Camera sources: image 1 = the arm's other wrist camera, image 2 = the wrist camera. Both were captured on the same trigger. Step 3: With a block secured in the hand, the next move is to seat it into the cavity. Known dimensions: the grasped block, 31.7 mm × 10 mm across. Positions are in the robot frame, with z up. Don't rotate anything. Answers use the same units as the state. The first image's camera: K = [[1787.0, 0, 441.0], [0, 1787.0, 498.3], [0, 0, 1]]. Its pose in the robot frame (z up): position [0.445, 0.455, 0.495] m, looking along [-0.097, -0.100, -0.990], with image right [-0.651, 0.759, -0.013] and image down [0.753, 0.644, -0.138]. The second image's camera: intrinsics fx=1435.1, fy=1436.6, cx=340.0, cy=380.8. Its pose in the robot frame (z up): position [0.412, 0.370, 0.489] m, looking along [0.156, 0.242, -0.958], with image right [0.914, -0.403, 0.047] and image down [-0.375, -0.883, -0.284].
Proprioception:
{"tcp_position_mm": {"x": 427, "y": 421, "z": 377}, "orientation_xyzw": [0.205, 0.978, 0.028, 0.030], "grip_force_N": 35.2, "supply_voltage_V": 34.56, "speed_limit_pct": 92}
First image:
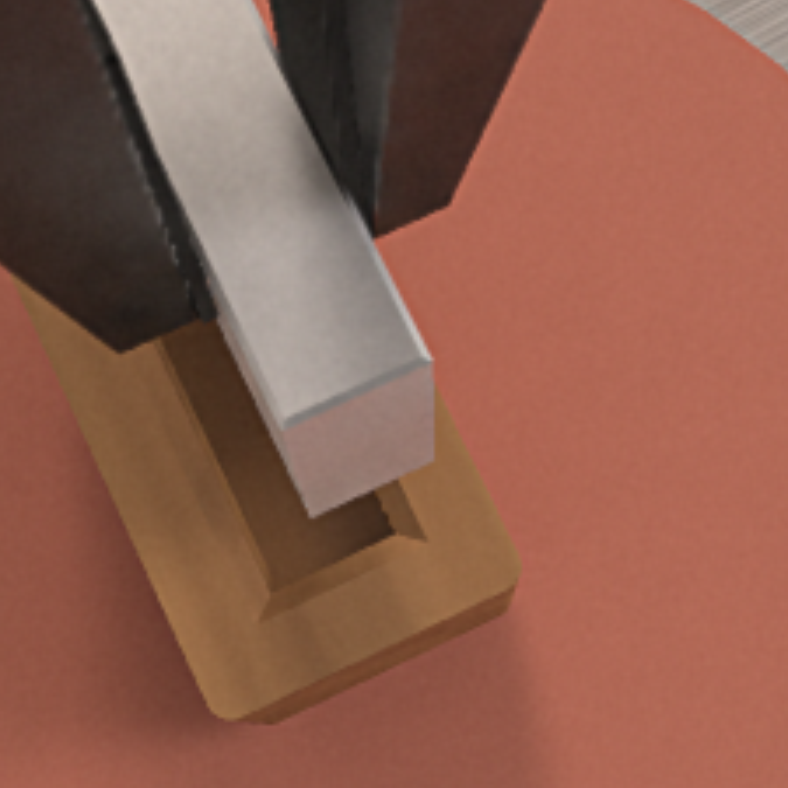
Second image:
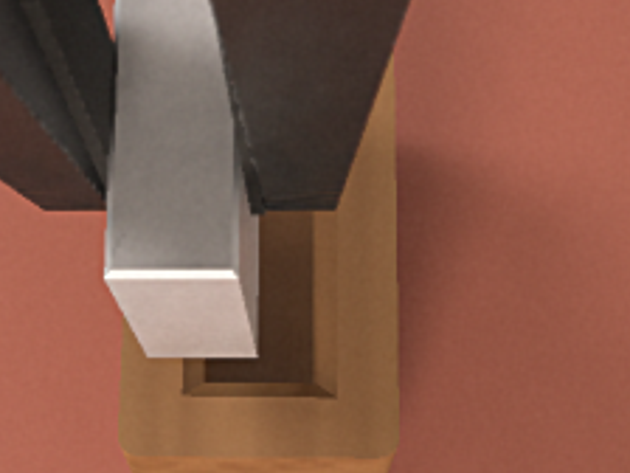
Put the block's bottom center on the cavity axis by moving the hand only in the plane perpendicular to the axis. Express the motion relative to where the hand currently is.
{"x": 5, "y": -1, "z": 0}
